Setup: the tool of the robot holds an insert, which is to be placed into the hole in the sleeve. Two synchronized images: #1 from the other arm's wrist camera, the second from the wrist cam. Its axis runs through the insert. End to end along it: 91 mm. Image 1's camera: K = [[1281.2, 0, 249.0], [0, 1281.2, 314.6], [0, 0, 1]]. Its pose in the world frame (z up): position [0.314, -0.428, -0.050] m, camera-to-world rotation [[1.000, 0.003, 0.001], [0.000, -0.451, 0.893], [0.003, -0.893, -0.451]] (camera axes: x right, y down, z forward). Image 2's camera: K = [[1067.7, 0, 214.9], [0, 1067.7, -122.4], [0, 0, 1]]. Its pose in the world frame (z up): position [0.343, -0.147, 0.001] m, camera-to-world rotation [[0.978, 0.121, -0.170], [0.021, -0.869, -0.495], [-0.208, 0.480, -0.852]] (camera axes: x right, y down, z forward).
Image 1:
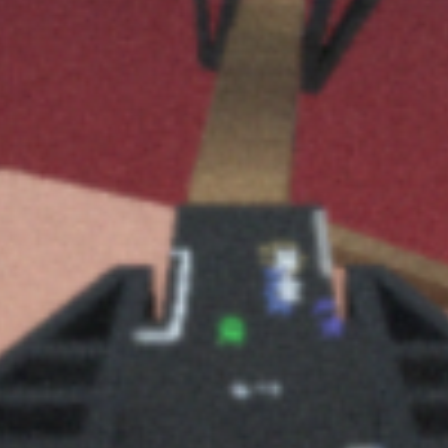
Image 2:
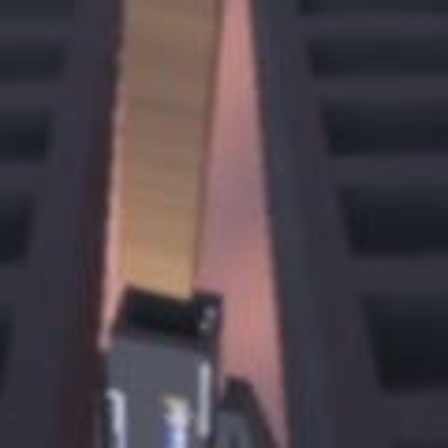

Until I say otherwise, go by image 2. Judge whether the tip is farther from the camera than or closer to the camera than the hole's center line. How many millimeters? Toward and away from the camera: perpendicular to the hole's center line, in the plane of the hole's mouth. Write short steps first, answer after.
Image 2: tip at (158, 270), hole at (166, 314)
Image 1: tip at (236, 229), hole at (249, 252)
Let g be the gap along the axis, d the offset away from image 2's camera, and s the offset to the right in image 2
s ≈ -1.3 mm
In image 2 it looks 6.4 mm out along the axis: 0.63 g + 0.78 d = 6.4
In image 1 it looks 2.8 mm out along the axis: 0.39 g - 0.89 d - 0.23 s = 2.8
Solving: g = 8.8 mm, d = 1.1 mm
Answer: 1.1 mm farther
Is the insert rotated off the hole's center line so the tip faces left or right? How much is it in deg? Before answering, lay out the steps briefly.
Tip at (158, 270)
50 mm back along its center line: (174, 29)
If it were straight, that would be at (158, 10)
The difference has a component of 15.7 px right
At about 7.49 px/mm, that's 15.7 / 7.49 = 2.1 mm
Its tail end leans asin(2.1 / 50) = 2° that way, so its tip points left
Answer: 2° left
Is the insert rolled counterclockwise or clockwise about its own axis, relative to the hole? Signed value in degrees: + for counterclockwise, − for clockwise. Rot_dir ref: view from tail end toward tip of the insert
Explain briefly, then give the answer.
Across its tip, its midline runs from (121, 261) to (195, 279)
Matched to the hole, that would run from (121, 261) to (195, 278)
So it's rolled about 1° clockwise
Answer: -1
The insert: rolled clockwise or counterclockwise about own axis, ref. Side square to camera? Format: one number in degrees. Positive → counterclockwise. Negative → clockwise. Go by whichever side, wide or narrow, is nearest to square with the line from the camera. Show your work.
Across its tip, its midline runs from (121, 261) to (195, 279)
Square to the camera, that would run from (120, 268) to (196, 272)
So it's rolled about 13° clockwise
Answer: -13
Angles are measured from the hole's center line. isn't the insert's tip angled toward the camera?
no
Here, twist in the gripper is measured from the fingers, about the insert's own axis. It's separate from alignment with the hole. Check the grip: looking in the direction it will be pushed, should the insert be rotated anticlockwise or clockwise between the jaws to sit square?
It should be rotated anticlockwise between the jaws.
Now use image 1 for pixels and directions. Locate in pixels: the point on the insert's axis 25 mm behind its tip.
(249, 151)
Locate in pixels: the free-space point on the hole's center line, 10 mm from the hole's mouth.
(249, 220)
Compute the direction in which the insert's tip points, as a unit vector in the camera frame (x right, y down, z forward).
[-0.06, 0.49, -0.87]
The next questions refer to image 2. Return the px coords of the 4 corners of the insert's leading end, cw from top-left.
(128, 242), (201, 260), (189, 299), (114, 280)
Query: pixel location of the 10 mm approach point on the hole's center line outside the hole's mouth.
(167, 270)
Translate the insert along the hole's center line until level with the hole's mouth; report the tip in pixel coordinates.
(158, 308)
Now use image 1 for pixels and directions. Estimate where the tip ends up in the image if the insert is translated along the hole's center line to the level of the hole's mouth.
(235, 258)
